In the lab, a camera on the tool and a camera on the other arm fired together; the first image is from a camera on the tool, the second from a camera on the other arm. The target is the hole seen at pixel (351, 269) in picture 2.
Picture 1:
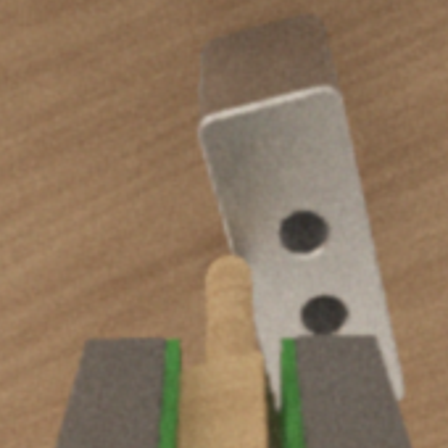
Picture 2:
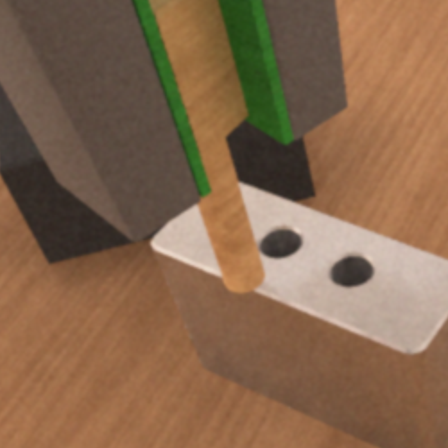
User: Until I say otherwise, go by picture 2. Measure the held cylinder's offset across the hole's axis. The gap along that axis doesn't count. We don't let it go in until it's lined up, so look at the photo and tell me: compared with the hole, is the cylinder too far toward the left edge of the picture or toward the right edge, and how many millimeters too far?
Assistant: Toward the left edge, 16 mm
